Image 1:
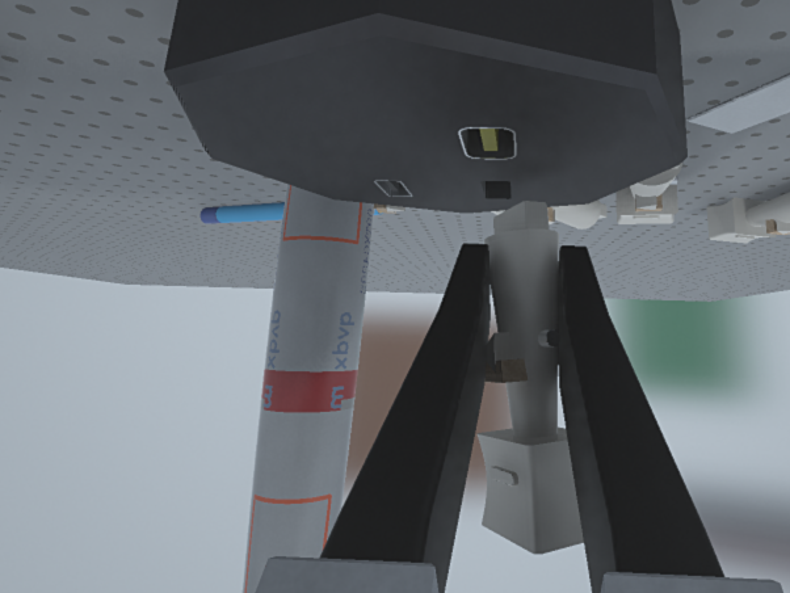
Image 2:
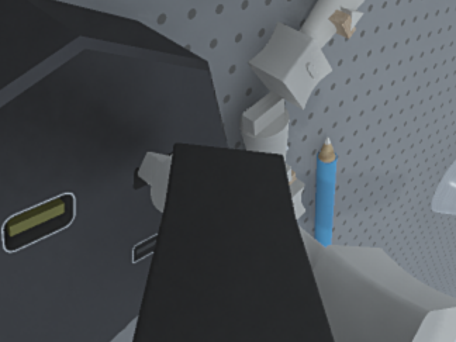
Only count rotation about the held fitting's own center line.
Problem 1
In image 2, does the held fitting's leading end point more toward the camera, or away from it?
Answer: Away

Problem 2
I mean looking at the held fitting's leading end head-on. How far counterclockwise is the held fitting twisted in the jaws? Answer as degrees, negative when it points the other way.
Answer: 30
